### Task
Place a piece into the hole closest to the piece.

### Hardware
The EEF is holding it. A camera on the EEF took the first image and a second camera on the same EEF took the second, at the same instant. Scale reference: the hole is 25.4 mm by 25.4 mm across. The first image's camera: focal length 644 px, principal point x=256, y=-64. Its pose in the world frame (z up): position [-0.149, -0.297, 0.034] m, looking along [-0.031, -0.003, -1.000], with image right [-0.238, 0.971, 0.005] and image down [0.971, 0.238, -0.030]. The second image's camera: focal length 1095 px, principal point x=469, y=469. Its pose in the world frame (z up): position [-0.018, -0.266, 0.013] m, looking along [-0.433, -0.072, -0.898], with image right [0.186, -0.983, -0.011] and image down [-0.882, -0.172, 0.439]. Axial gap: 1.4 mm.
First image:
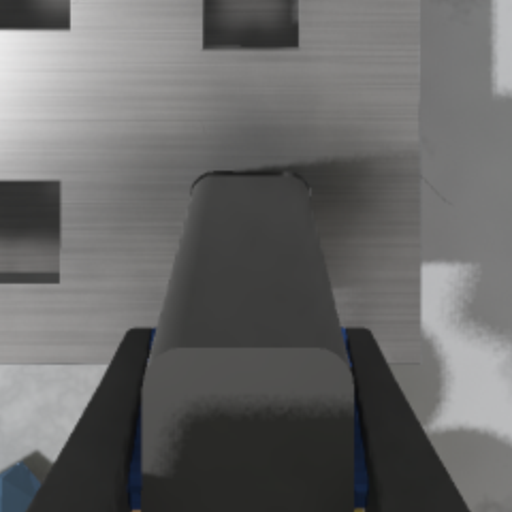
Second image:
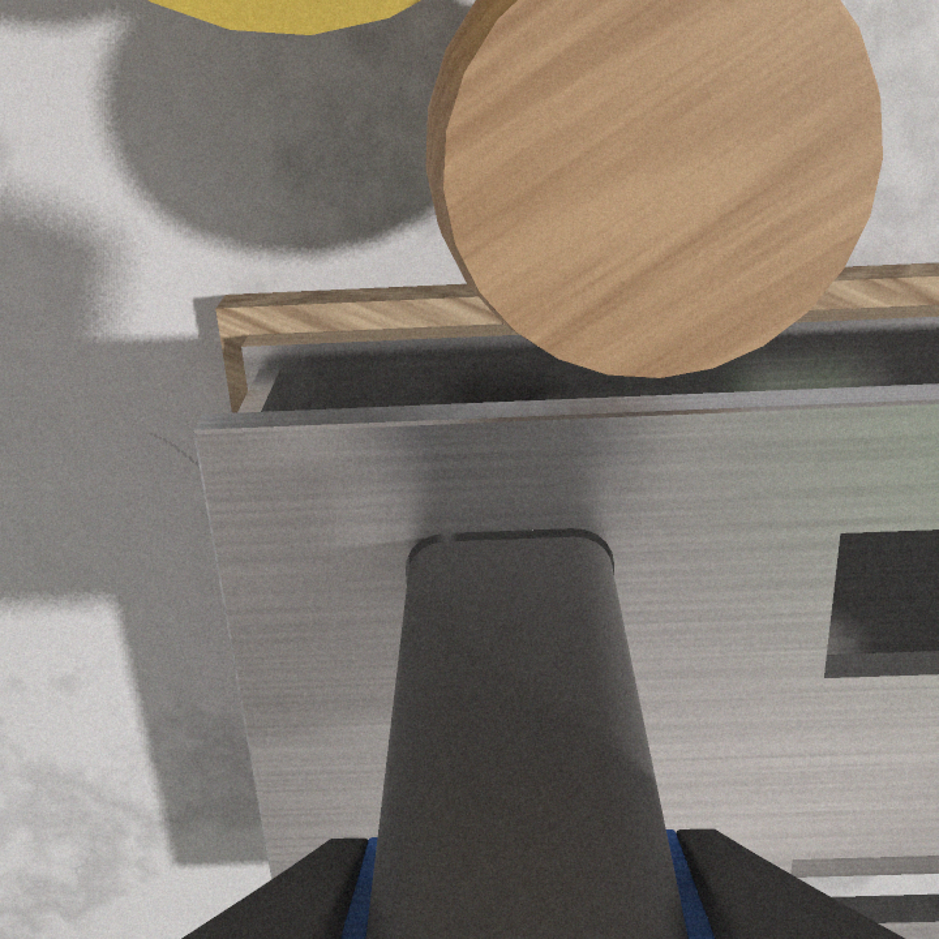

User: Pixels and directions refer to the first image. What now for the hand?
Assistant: It's lined up and straight, so slide it straight in.
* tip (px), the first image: x=250, y=235
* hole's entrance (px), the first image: x=250, y=232
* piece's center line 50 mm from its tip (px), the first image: x=248, y=404
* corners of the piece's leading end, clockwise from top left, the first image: x=191, y=175, x=309, y=175, x=309, y=296, x=190, y=296
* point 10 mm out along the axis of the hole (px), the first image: x=250, y=255
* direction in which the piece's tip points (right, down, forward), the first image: [0.00, 0.03, 1.00]
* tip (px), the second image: x=512, y=625
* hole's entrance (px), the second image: x=511, y=619
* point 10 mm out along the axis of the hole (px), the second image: x=513, y=667
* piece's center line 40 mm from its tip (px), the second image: x=522, y=876
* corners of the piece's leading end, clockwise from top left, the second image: x=405, y=543, x=612, y=535, x=611, y=702, x=419, y=709
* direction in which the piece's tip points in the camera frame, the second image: [0.01, -0.44, 0.90]
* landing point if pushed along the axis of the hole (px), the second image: x=511, y=619
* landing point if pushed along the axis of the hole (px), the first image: x=250, y=232
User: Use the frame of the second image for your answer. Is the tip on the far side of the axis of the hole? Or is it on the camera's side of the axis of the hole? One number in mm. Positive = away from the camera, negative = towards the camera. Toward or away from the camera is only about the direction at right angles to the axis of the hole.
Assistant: 0.0
